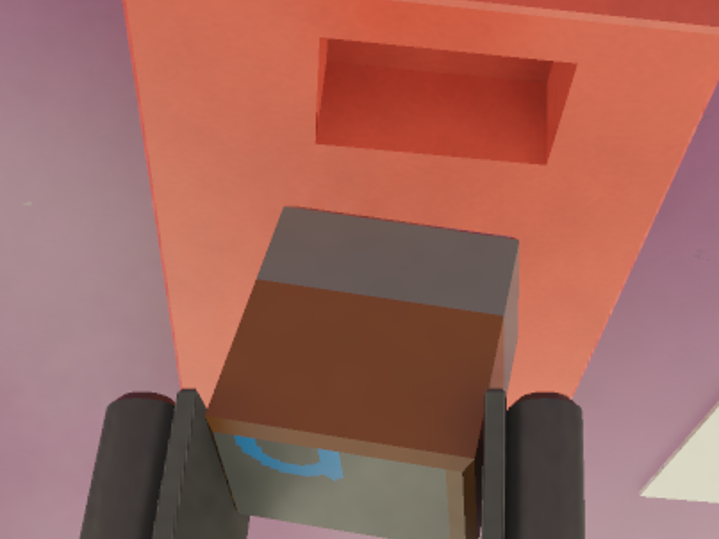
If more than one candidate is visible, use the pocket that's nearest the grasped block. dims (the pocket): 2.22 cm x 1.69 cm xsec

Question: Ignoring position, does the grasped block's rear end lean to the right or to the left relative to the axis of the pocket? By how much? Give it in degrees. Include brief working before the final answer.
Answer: Leading end at (407, 267)
20 mm back along its center line: (346, 483)
If it were straight, that would be at (388, 500)
The difference has a component of 41.9 px to the left
At about 13.05 px/mm, that's 41.9 / 13.05 = 3.2 mm
Its rear end leans asin(3.2 / 20) = 9° that way, so its leading end points to the right
Answer: Left, 9 deg
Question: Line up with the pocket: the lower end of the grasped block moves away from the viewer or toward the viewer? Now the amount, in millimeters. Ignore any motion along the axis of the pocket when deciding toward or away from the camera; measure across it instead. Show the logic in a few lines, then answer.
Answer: Leading end at (407, 267), pocket at (440, 105)
Gap along the axis ≈ 13.4 mm
Pushed straight in, it lands at (417, 138)
Its miss has a component of 34.1 px away from the viewer
Scale that way ≈ 5.99 px/mm
Offset = 34.1 / 5.99 = 5.7 mm
Answer: Toward, 5.7 mm
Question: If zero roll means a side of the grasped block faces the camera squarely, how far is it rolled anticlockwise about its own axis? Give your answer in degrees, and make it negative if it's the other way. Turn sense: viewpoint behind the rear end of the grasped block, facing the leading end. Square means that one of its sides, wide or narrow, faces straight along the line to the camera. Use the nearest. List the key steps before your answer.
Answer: Across its leading end, its midline runs from (304, 252) to (511, 282)
Square to the camera, that would run from (303, 239) to (509, 294)
So it's rolled about 12° anticlockwise
Answer: +12
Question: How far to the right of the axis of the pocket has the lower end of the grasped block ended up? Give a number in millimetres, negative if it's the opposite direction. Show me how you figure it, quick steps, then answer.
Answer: Leading end at (407, 267), pocket at (440, 105)
Gap along the axis ≈ 13.4 mm
Pushed straight in, it lands at (417, 138)
Its miss has a component of 20.4 px to the left
Scale that way ≈ 10.87 px/mm
Offset = 20.4 / 10.87 = 1.9 mm
Answer: -1.9
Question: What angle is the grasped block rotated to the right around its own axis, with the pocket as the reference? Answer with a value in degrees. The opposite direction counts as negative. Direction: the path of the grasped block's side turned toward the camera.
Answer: -9
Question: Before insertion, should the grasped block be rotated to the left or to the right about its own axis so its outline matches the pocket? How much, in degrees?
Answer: Right, 9 deg
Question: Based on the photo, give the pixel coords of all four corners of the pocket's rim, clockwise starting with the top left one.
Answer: (319, 37), (577, 63), (546, 165), (314, 143)
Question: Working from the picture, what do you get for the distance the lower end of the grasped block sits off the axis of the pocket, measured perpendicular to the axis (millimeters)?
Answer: 6.0 mm
